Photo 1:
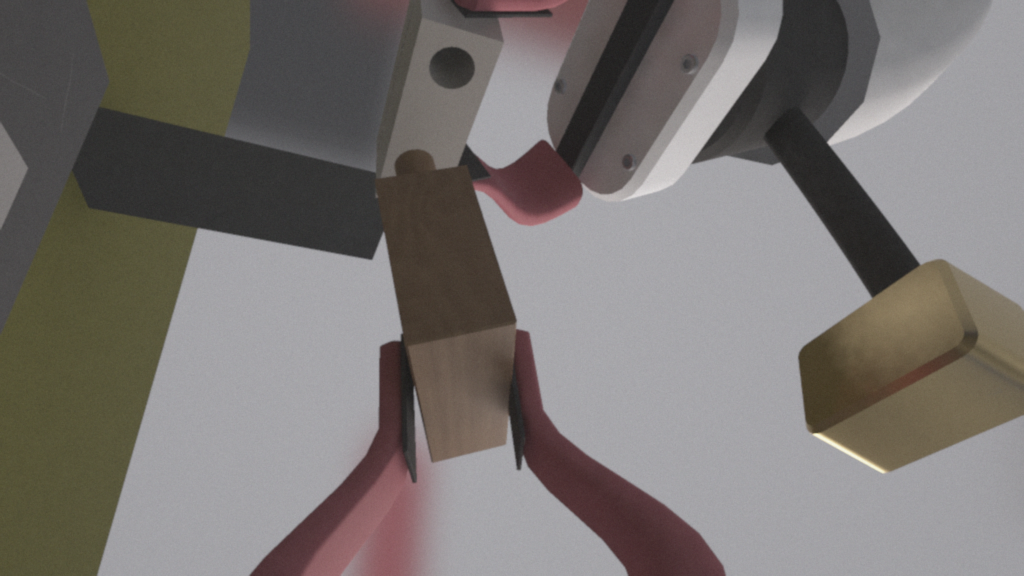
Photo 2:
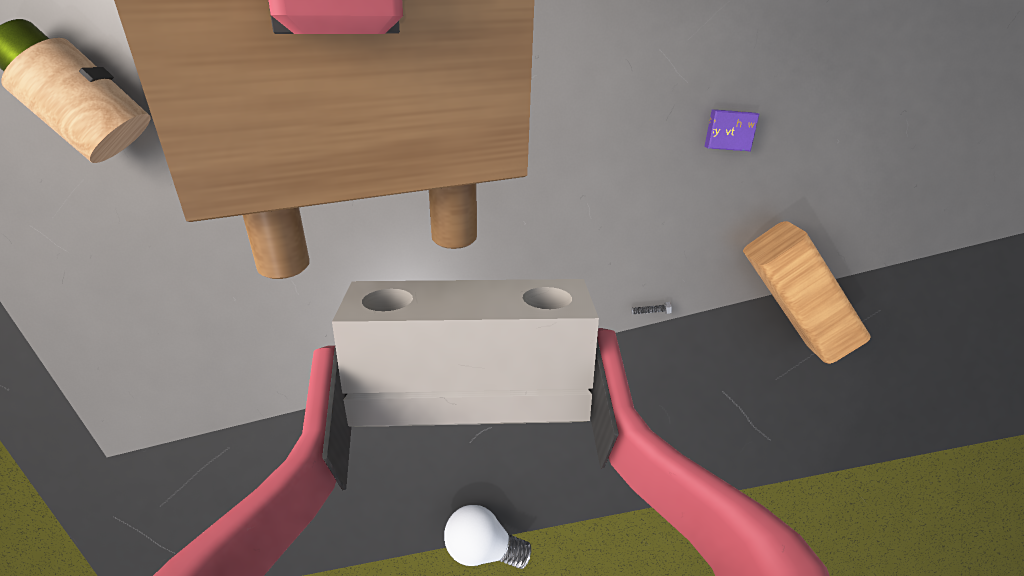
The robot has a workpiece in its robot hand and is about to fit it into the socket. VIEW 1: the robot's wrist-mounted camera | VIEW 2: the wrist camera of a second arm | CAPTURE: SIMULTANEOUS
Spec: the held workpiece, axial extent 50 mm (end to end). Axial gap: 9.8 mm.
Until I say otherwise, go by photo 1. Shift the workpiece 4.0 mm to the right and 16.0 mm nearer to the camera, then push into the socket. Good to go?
Not yet. Tilt the workpiece's back end 8° to the left, pivoting on its leading end. Twist it 19° clockwise, as seen from its back end. Then make that move, and slide it straight in.
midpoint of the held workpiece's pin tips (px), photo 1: (420, 212)
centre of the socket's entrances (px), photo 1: (433, 128)
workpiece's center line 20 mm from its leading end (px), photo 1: (436, 279)
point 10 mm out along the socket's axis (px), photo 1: (435, 157)
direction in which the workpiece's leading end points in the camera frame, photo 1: [-0.26, -0.79, 0.56]
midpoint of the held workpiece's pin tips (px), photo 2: (373, 252)
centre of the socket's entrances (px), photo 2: (467, 298)
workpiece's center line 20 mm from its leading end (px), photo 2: (359, 142)
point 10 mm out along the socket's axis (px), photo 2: (466, 248)
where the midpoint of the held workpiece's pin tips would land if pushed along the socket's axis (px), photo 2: (378, 301)
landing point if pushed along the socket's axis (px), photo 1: (419, 184)

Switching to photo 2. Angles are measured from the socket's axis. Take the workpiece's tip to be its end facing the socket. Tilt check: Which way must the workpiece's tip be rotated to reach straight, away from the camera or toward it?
The tip must be rotated 8° toward the camera.
